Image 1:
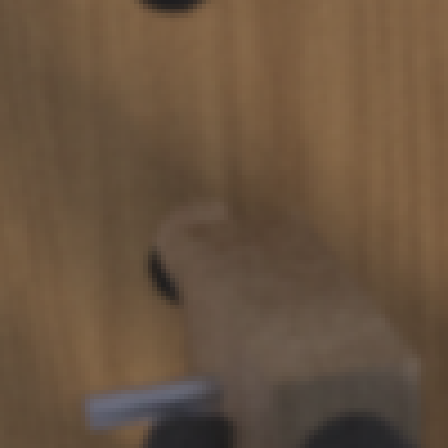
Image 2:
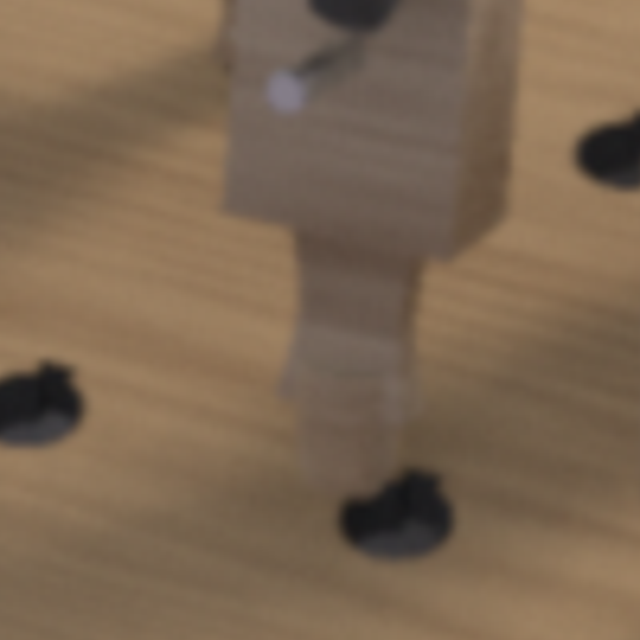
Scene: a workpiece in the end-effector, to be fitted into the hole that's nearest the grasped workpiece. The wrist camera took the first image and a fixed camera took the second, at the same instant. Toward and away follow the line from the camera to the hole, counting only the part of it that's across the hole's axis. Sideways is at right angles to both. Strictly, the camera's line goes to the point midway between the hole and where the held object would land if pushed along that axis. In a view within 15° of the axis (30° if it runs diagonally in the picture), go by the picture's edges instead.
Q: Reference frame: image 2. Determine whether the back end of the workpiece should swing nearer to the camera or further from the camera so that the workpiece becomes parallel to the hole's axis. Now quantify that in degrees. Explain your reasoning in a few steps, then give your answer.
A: Leading end at (343, 482)
30 mm back along its center line: (378, 42)
If it were straight, that would be at (332, 127)
The difference has a component of 110.2 px further from the camera
At about 10.3 px/mm, that's 110.2 / 10.3 = 10.7 mm
Its back end leans asin(10.7 / 30) = 21° that way, so its leading end points nearer to the camera
Final answer: 21° nearer
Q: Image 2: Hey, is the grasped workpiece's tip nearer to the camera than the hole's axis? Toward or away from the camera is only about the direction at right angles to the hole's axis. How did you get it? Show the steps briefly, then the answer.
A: Image 2: leading end at (343, 482), hole at (396, 519)
Image 1: leading end at (192, 233), hole at (192, 269)
Let g be the gap along the axis, d the offset away from image 2's camera, and s the offset to the right in image 2
s ≈ -3.4 mm
In image 2 it looks 2.5 mm out along the axis: 0.72 g + 0.7 d = 2.5
In image 1 it looks -2.8 mm out along the axis: 0.46 g - 0.65 d + 0.6 s = -2.8
Solving: g = 1.4 mm, d = 2.1 mm
Final answer: no
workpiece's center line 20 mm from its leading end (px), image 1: (249, 323)
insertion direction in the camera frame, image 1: [0.00, -0.44, 0.90]
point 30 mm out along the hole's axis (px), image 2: (388, 166)
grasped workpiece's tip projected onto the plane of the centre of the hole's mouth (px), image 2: (343, 497)
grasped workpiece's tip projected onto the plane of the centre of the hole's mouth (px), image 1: (195, 226)
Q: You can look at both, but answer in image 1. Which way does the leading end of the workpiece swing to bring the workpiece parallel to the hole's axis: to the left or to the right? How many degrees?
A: 18° right
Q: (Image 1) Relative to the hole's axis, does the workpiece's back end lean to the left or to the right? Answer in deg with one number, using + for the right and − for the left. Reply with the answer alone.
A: 18
